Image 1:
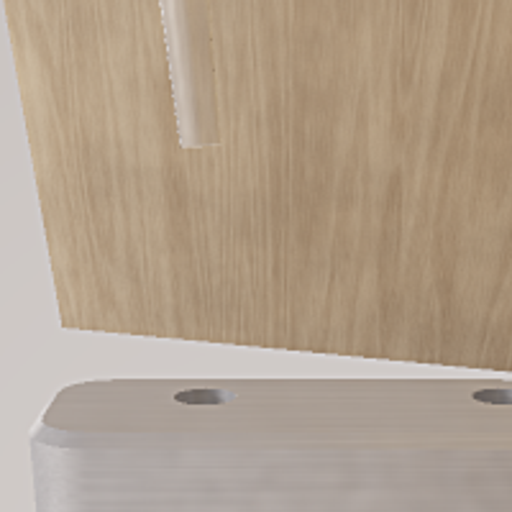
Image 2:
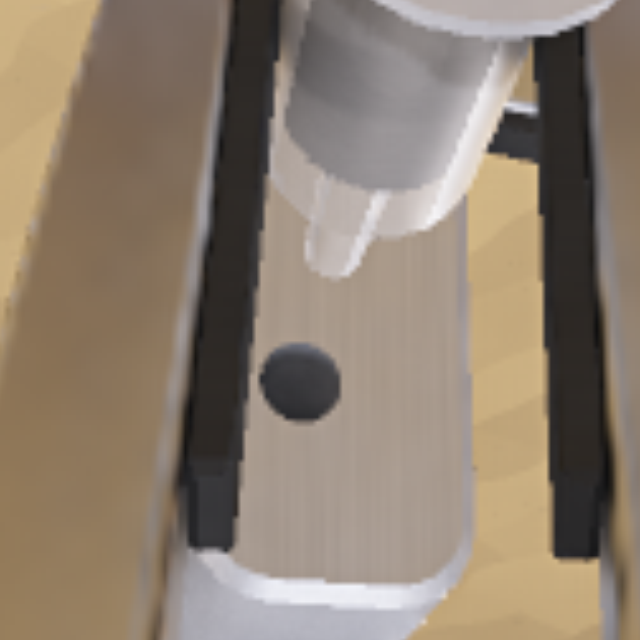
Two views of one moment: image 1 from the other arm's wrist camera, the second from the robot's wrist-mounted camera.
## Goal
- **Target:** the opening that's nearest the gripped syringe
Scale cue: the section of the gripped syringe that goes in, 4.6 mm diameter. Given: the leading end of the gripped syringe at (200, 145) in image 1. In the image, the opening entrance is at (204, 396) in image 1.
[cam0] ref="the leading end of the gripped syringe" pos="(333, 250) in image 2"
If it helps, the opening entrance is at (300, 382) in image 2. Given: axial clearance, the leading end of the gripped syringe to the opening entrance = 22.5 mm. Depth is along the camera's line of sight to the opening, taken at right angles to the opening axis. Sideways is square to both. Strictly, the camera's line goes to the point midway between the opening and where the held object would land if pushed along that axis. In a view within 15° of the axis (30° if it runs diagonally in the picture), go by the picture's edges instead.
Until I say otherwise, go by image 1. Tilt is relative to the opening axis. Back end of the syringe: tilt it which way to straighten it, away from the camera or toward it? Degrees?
Toward the camera, 7°
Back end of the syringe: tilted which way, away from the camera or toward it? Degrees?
Away from the camera, 7°
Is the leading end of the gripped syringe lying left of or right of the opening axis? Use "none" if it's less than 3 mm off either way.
none
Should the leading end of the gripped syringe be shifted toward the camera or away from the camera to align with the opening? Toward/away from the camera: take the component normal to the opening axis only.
toward
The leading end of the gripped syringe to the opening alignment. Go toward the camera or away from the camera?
toward
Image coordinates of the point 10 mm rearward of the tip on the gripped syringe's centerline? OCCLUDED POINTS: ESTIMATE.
(187, 25)
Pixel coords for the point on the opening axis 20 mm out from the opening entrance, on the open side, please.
(197, 178)
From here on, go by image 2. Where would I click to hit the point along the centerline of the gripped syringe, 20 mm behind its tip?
(368, 138)
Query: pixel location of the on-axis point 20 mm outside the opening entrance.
(363, 271)
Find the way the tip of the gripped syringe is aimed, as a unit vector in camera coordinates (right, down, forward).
[-0.13, 0.43, 0.90]
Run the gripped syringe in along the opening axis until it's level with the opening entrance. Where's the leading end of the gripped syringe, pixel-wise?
(265, 377)
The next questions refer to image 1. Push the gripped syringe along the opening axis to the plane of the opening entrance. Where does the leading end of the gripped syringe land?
(208, 389)
